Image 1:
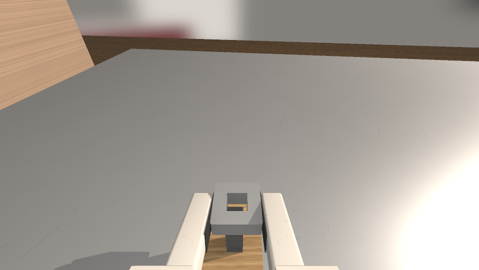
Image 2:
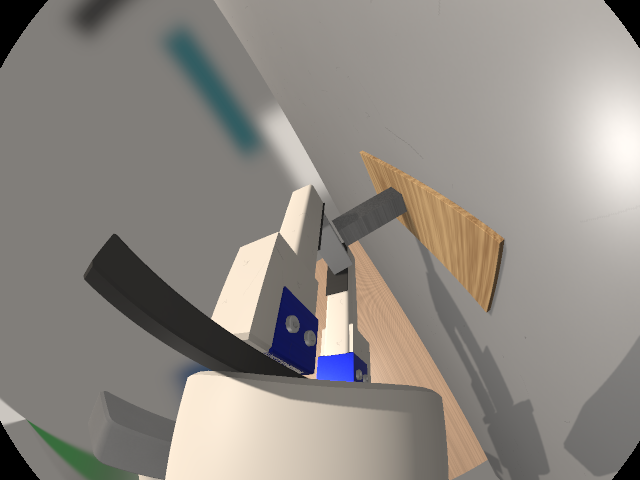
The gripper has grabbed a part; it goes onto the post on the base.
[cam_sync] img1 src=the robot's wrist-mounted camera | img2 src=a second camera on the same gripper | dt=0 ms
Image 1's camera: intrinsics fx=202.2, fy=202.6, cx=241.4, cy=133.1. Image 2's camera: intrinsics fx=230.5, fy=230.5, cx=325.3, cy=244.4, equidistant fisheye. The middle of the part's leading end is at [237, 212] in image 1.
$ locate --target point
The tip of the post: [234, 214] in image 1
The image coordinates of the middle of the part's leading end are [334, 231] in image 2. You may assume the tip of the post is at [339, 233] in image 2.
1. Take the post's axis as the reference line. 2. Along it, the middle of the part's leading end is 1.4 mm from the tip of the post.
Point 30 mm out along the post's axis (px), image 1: [232, 181]
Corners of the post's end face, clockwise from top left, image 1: [225, 206], [243, 206], [243, 223], [224, 223]
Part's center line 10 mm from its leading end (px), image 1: [236, 202]
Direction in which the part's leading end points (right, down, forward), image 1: [0.00, 0.81, 0.59]
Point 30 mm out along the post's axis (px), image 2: [288, 263]
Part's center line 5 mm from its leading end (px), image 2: [326, 236]
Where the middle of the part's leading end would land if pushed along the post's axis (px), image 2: [337, 230]
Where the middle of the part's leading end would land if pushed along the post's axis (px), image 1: [237, 213]

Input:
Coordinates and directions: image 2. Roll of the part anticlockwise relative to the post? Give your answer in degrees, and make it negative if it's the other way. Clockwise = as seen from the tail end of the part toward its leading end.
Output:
1

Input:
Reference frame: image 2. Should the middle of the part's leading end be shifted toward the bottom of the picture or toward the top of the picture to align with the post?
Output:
Down

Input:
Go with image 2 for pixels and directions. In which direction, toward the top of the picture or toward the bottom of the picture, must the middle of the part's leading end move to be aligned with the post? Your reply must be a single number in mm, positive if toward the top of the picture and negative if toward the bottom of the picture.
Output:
-2
